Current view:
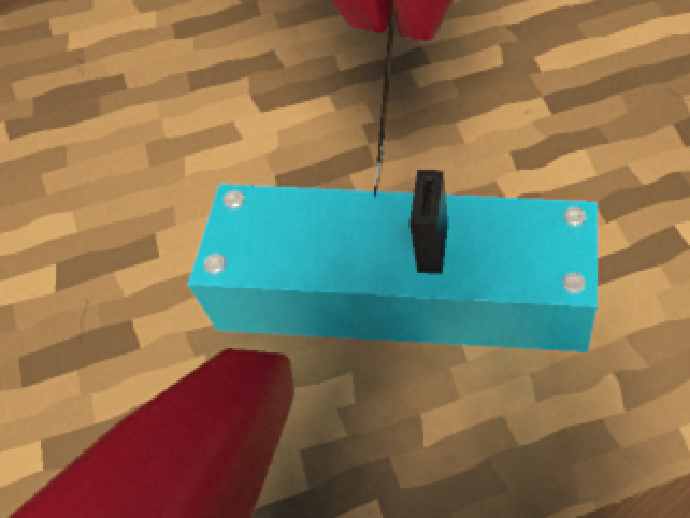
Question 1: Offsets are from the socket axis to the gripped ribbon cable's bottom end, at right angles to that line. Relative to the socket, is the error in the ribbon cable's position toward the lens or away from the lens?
Away from the lens
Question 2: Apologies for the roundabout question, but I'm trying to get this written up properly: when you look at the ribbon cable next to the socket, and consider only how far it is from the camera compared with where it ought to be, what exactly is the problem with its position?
It's too far from the camera
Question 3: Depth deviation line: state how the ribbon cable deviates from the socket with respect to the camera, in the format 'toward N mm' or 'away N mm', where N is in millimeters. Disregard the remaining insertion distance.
away 3.1 mm
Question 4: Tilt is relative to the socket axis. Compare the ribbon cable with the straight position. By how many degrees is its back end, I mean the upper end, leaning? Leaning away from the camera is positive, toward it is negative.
-2°
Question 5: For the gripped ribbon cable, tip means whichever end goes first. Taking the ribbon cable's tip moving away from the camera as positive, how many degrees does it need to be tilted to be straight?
-2°
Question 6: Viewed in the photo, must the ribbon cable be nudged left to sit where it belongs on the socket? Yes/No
No
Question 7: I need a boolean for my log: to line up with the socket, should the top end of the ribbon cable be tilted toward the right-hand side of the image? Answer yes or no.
no
